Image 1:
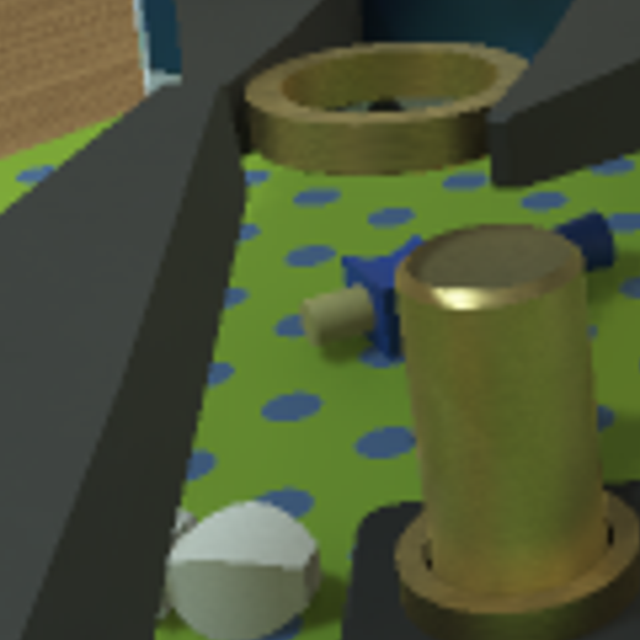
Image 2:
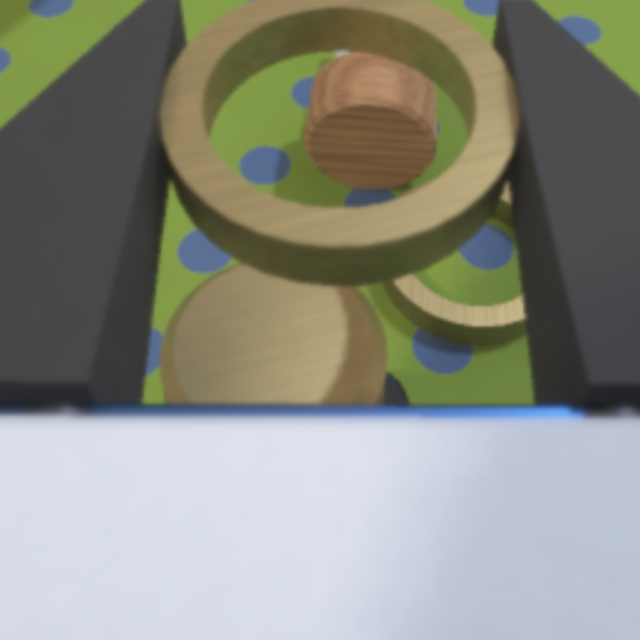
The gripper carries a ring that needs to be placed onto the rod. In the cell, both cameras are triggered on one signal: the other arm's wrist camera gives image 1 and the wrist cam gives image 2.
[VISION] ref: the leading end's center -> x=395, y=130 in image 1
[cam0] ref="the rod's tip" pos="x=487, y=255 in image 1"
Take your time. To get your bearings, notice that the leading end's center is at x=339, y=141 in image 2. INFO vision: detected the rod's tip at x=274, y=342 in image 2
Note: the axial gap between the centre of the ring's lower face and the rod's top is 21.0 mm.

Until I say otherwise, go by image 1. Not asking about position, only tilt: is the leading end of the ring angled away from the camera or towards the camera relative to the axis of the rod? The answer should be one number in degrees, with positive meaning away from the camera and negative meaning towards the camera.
-2
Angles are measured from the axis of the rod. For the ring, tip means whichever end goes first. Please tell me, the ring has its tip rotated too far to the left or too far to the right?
Too far to the left.
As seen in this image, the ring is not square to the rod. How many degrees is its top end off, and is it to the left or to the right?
2 degrees, to the right
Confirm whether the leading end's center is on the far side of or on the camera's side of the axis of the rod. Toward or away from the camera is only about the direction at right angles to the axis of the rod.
camera's side
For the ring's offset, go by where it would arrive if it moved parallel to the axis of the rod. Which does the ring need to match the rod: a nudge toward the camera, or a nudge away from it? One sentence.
It needs a nudge away from the camera.
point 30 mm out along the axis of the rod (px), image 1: x=464, y=35
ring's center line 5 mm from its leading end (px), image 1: x=391, y=90
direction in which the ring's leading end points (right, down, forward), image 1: [0.03, 0.93, 0.36]
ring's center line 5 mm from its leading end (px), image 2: x=339, y=107
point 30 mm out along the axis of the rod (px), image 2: x=266, y=152
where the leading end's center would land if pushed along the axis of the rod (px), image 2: x=334, y=267
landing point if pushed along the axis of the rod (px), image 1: x=414, y=285
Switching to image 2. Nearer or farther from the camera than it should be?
farther
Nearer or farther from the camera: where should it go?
nearer
